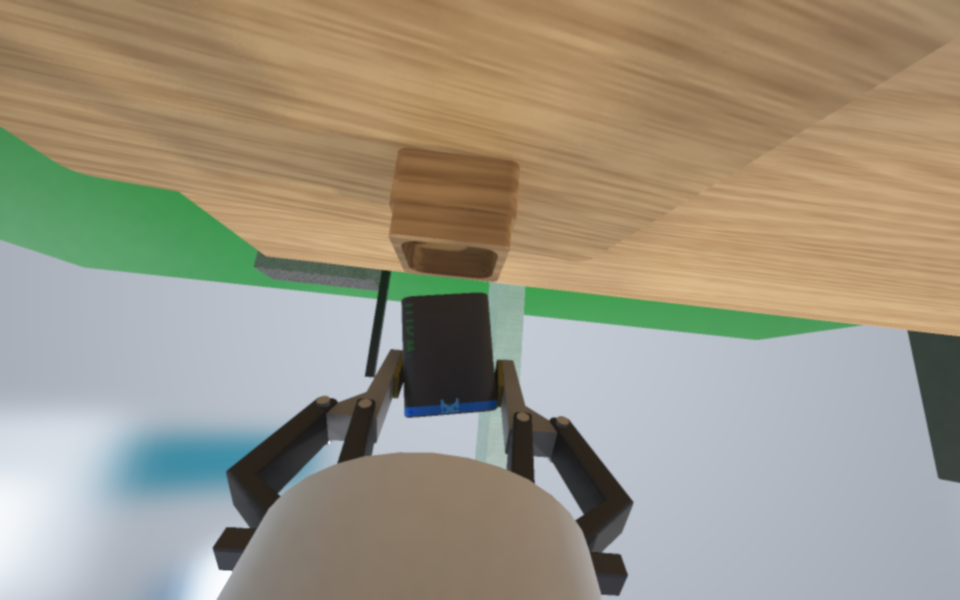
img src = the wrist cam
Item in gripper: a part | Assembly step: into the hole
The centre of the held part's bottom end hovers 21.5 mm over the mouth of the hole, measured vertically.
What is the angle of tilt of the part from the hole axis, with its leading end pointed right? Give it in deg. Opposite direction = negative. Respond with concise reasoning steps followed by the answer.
Leading end at (445,303)
50 mm back along its center line: (451,406)
If it were straight, that would be at (434,406)
The difference has a component of 17.2 px right
At about 2.13 px/mm, that's 17.2 / 2.13 = 8.1 mm
Its rear end leans asin(8.1 / 50) = 9° that way, so its leading end points left
Answer: -9
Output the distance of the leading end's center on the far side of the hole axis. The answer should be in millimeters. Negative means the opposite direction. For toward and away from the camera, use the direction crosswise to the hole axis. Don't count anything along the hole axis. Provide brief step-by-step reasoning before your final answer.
Leading end at (445,303), hole at (450,262)
Gap along the axis ≈ 21.5 mm
Pushed straight in, it lands at (450,263)
Its miss has a component of 0.9 px away from the camera
Scale that way ≈ 0.65 px/mm
Offset = 0.9 / 0.65 = 1.4 mm
Answer: 1.4
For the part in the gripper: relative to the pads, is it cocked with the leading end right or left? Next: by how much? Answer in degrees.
left, 9°
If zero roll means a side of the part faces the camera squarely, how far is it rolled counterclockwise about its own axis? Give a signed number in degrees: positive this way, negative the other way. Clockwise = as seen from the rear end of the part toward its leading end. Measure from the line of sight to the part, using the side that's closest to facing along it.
1
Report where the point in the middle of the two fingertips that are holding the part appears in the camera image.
(451,365)
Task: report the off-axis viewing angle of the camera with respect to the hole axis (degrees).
70°
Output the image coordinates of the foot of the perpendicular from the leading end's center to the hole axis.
(445,302)
